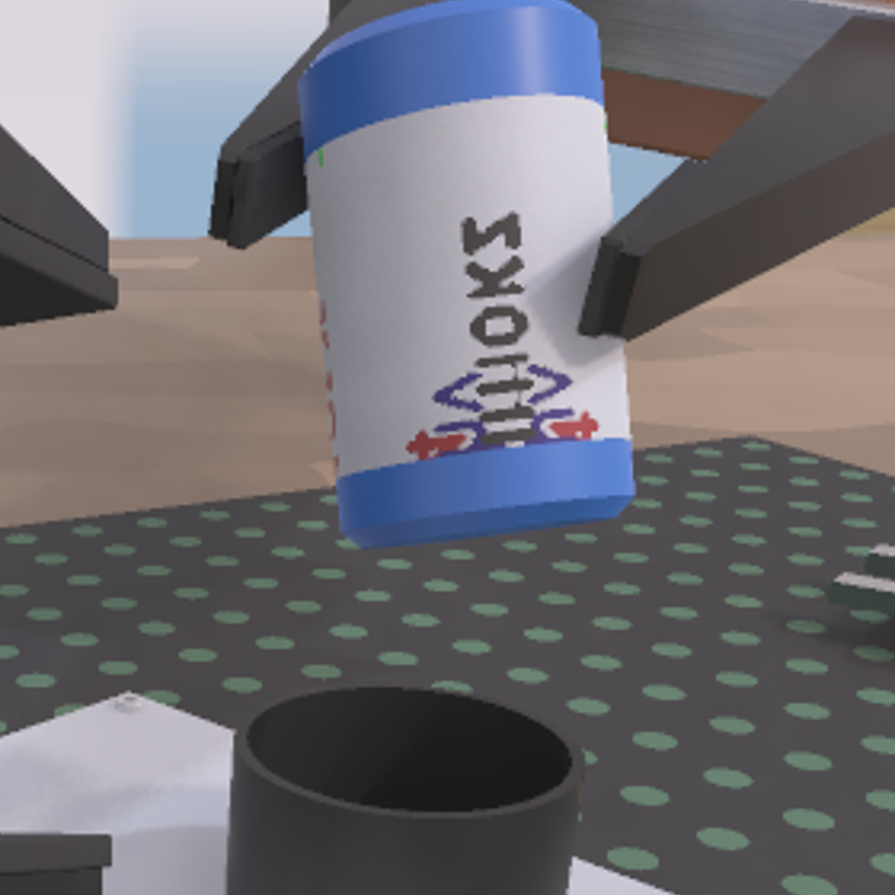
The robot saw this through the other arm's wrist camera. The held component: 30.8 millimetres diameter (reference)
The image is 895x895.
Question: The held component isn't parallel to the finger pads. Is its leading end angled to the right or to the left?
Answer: right
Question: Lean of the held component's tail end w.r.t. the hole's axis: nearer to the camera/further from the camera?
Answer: further
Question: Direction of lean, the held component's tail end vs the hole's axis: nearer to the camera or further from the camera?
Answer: further
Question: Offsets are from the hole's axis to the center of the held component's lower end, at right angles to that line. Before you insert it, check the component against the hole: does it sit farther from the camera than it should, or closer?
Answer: Closer
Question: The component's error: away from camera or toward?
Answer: Toward the camera.
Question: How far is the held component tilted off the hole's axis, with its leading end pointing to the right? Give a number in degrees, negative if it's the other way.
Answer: +11
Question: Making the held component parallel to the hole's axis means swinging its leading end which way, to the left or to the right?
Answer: left
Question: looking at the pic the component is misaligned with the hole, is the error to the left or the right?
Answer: to the right
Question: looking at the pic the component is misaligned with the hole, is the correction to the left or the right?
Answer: to the left
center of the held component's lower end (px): (486, 533)
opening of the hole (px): (406, 744)
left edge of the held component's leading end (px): (361, 548)
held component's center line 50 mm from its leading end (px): (444, 59)
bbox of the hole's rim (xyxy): [247, 687, 571, 812]
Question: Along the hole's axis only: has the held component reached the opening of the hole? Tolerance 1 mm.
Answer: no
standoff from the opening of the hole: 26.4 mm
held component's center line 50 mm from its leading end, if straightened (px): (544, 31)
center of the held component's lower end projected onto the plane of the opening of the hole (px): (460, 756)
